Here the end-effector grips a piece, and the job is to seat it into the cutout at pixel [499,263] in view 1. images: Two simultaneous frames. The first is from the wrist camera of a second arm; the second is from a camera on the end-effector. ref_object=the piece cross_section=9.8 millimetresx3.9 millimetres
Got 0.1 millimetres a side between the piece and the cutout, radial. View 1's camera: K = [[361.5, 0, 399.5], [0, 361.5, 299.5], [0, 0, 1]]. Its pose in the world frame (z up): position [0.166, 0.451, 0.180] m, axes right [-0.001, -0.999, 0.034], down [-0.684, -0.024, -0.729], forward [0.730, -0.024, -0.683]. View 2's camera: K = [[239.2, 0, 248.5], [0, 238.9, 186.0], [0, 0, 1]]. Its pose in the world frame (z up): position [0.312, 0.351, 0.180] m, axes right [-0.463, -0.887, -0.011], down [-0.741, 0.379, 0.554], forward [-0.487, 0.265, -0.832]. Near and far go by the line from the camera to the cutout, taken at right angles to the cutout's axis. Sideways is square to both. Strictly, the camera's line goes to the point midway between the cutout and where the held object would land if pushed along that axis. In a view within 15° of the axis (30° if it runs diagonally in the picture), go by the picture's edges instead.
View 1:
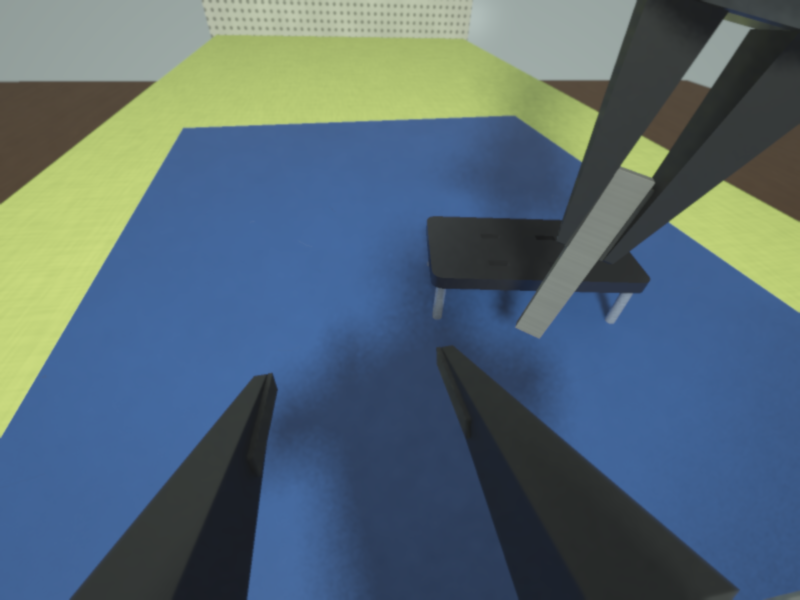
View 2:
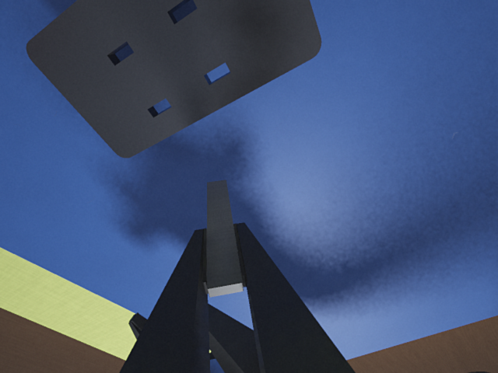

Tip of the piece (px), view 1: [527, 330]
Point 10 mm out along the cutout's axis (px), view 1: [503, 245]
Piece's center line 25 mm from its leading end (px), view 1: [560, 282]
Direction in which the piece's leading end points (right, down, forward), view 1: [-0.22, 0.71, 0.67]
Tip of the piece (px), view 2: [217, 184]
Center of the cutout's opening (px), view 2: [159, 108]
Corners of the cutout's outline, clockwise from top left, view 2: [147, 109], [165, 98], [171, 107], [153, 117]
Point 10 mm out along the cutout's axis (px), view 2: [151, 115]
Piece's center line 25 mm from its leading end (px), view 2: [219, 211]
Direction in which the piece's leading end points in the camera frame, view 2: [-0.15, -0.47, 0.87]
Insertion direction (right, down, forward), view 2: [0.01, -0.55, 0.83]
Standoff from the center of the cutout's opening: 1 mm
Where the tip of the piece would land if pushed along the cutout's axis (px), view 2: [217, 183]
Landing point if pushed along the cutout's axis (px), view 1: [526, 332]

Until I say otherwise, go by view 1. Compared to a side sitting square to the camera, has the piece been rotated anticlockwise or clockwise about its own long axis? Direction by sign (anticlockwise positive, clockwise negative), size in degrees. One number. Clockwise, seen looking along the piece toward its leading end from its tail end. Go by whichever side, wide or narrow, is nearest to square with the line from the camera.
13

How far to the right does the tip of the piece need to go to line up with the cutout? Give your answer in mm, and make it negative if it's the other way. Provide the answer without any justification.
-20

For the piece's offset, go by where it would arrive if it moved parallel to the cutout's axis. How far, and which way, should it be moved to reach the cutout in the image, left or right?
20 mm left

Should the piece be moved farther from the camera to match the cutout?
Yes

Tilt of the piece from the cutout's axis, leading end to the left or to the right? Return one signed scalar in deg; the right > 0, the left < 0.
-10

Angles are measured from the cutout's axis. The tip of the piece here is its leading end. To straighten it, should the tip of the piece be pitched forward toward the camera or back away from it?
The tip should be pitched back away from the camera.

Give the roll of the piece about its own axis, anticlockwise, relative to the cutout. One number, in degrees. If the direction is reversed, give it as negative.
-24
